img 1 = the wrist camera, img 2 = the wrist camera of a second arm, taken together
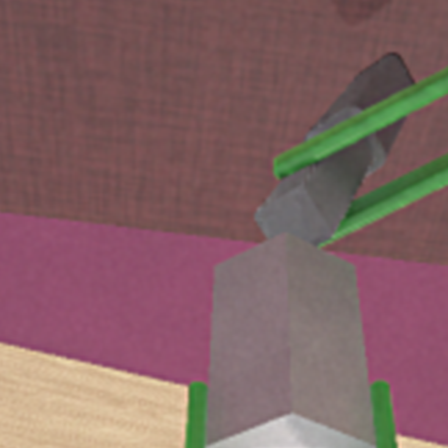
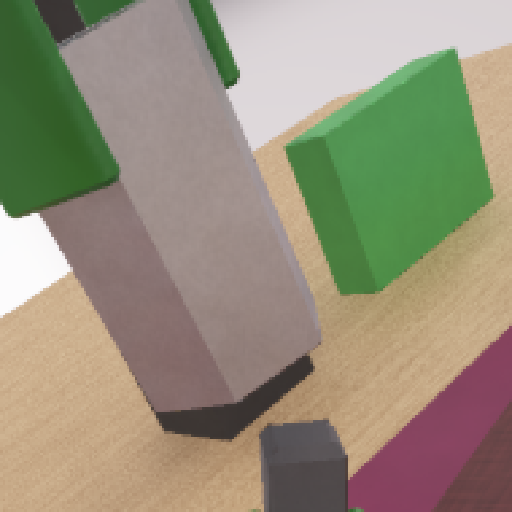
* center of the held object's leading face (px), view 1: (283, 296)
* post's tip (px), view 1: (290, 229)
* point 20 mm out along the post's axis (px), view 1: (267, 263)
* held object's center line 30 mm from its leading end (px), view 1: (287, 404)
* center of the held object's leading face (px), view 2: (238, 357)
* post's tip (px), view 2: (301, 433)
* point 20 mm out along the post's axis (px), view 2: (297, 307)
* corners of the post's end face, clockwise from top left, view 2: (265, 423), (328, 417), (339, 443), (272, 450)
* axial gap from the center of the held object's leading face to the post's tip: 12 mm
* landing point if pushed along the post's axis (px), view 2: (243, 427)
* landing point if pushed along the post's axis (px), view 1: (296, 274)
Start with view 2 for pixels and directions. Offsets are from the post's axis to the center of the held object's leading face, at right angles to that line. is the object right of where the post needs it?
no
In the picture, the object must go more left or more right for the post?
More right
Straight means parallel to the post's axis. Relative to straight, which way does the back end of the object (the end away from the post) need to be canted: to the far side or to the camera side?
Far side
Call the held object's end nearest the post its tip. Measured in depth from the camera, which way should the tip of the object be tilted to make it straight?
Toward the camera
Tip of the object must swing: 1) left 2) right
1
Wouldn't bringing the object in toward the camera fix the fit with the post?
Yes
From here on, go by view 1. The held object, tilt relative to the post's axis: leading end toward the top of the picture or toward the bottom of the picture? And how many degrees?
up, 16°
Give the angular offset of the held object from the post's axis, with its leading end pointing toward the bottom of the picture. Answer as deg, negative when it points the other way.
-16
